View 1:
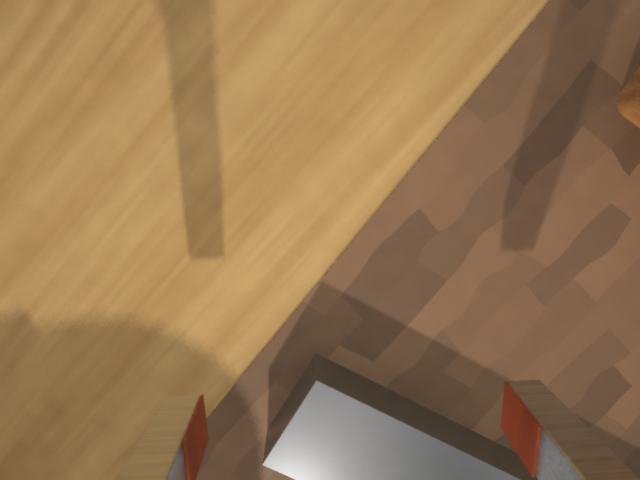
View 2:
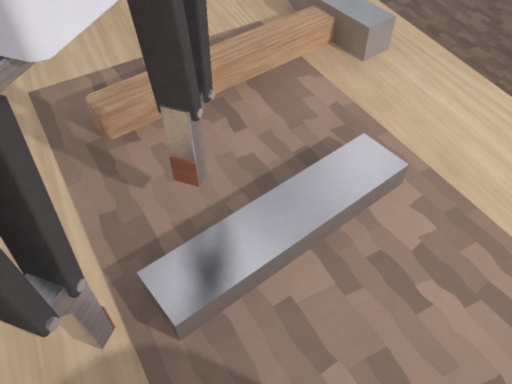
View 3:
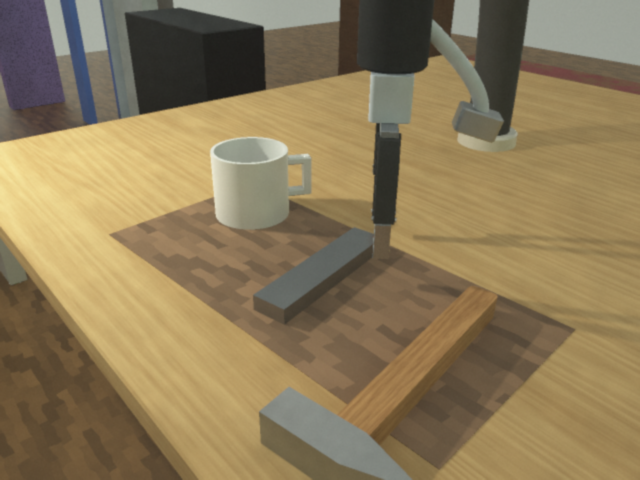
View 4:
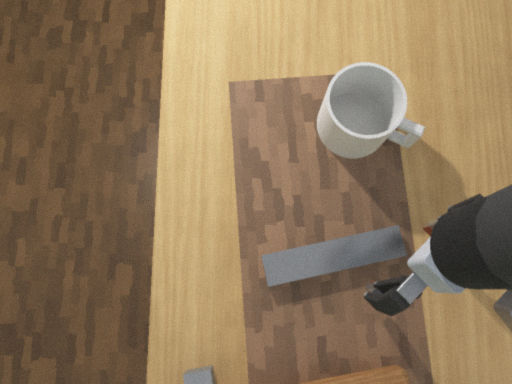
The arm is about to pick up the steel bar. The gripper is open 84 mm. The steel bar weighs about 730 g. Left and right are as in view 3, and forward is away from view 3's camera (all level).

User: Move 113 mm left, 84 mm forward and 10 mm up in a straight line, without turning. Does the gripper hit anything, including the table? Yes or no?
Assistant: Yes
